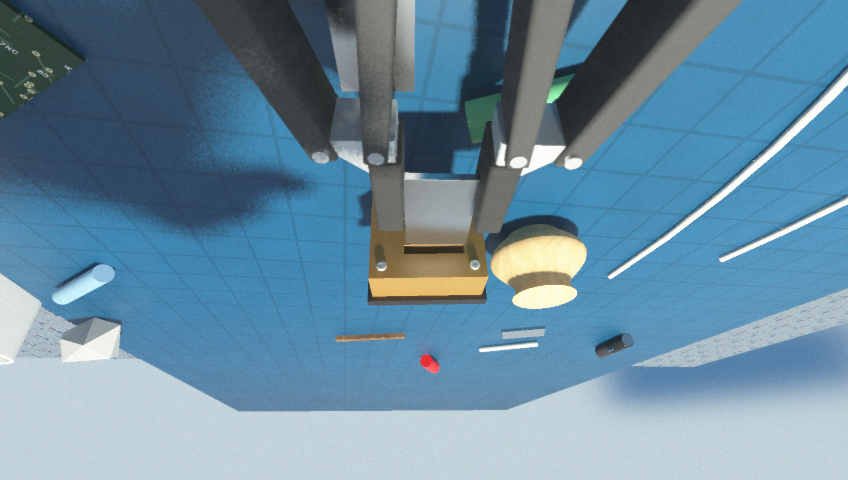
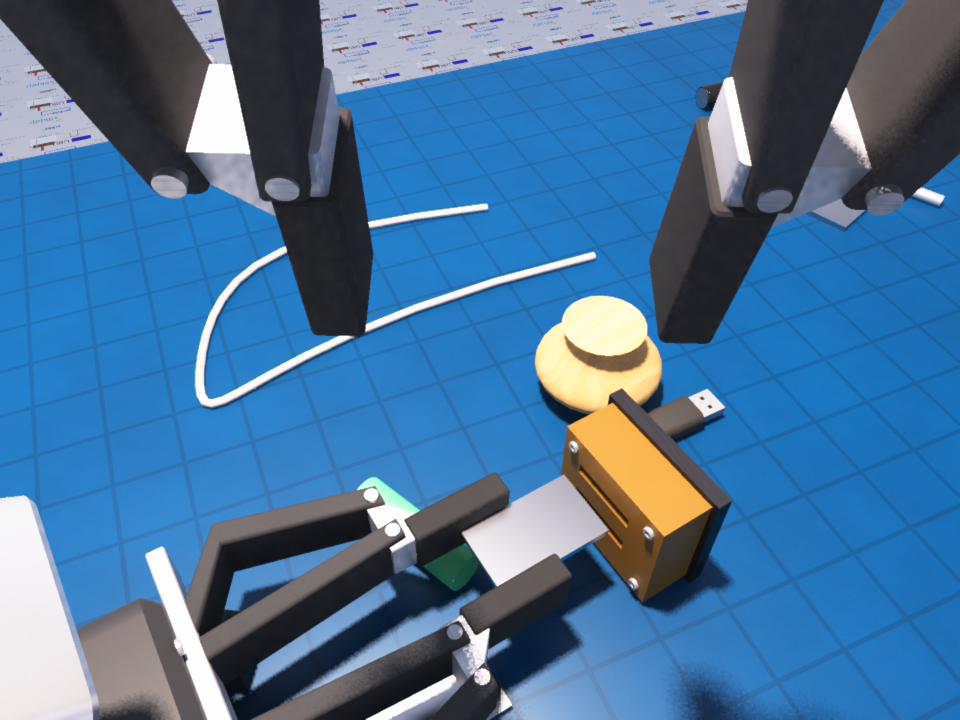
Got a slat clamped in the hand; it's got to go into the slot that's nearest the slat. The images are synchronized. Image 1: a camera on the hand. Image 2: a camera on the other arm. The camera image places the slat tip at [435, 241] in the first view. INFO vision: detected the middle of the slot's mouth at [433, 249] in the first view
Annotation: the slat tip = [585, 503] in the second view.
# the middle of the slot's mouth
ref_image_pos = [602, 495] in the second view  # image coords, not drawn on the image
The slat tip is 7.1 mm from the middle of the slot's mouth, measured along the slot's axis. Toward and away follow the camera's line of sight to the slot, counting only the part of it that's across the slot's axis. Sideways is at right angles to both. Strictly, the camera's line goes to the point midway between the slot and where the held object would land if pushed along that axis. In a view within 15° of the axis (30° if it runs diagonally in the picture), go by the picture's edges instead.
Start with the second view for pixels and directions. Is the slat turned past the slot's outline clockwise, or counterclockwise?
clockwise

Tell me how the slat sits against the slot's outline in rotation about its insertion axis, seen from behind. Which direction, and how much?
Clockwise, 2.2 degrees

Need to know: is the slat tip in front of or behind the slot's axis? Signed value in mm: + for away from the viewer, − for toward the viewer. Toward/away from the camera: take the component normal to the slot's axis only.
0.1

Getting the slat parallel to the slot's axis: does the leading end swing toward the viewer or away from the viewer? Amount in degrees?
0.0°
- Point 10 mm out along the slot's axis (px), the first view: [435, 237]
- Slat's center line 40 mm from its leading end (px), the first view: [441, 182]
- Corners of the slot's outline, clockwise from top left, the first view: [404, 245], [463, 244], [463, 252], [404, 253]
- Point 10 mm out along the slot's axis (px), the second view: [579, 508]
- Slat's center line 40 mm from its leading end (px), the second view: [487, 559]
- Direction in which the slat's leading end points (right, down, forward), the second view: [0.85, -0.39, 0.36]
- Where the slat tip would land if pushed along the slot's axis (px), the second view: [602, 494]
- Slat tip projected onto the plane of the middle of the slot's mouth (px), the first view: [434, 249]

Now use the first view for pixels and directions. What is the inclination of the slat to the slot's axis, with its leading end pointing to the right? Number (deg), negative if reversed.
0.0
